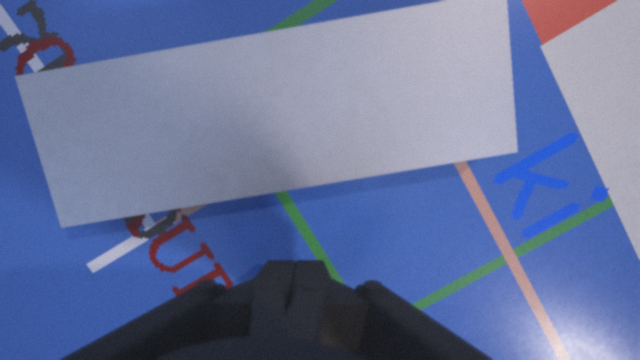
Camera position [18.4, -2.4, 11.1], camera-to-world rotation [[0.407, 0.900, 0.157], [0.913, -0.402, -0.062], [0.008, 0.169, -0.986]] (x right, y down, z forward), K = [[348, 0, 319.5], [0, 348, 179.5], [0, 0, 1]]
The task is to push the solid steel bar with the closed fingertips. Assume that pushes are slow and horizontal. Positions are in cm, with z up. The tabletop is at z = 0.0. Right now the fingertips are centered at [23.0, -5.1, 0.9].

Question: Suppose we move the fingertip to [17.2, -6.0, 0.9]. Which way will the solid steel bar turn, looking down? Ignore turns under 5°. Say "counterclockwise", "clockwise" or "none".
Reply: clockwise

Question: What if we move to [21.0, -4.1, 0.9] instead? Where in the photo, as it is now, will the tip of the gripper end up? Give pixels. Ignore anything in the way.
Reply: [297, 222]
